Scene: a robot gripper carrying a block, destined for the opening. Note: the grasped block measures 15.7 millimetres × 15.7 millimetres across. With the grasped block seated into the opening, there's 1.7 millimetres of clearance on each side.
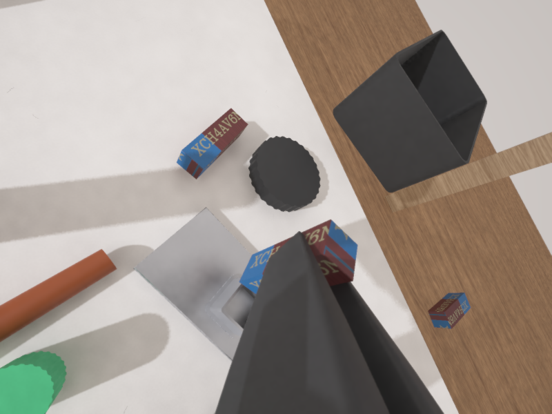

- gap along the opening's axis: 9 mm
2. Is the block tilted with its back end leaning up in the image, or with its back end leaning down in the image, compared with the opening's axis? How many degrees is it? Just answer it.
up, 6 degrees
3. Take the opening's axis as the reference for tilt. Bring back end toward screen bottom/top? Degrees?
Toward screen bottom, 6°
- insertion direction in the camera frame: [-0.52, 0.30, 0.80]
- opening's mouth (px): [249, 306]
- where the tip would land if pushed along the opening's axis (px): [249, 277]
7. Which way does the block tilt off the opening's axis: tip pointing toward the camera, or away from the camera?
toward
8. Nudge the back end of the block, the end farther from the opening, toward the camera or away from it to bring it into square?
Toward the camera
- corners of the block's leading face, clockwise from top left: [251, 254], [274, 272], [263, 299], [238, 282]
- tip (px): [257, 276]
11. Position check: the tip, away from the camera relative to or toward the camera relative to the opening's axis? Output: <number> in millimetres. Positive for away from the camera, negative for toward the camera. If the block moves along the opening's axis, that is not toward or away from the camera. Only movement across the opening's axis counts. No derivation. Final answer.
0
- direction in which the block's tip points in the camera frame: [-0.62, 0.38, 0.68]
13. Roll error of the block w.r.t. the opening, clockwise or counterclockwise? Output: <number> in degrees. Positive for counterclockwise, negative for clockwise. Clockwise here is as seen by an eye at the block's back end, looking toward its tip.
11
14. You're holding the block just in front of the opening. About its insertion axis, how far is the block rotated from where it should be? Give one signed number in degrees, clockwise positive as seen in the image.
-11°
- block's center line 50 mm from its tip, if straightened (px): [327, 266]
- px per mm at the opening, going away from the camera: 1.8
